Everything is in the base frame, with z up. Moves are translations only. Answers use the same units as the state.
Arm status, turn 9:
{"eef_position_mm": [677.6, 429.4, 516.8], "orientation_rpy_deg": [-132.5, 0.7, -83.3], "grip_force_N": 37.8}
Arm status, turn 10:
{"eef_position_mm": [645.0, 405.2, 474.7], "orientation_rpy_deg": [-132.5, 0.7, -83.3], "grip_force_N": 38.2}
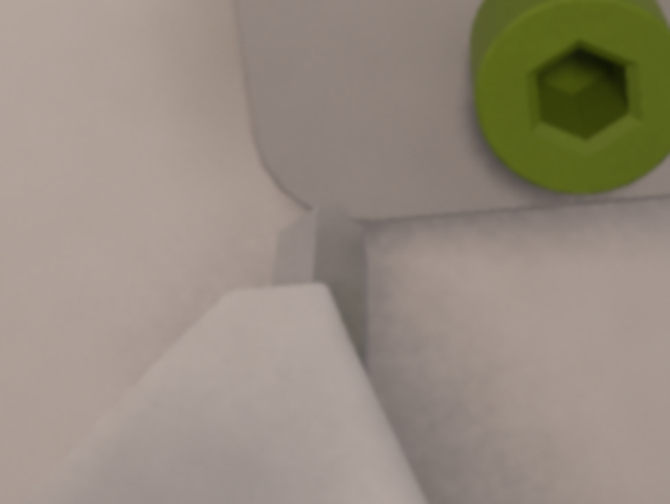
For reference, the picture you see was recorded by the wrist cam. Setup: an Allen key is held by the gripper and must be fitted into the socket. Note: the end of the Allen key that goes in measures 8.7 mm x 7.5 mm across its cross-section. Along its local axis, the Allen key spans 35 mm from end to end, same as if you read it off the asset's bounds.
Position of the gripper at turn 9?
[677.6, 429.4, 516.8]
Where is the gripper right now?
[645.0, 405.2, 474.7]
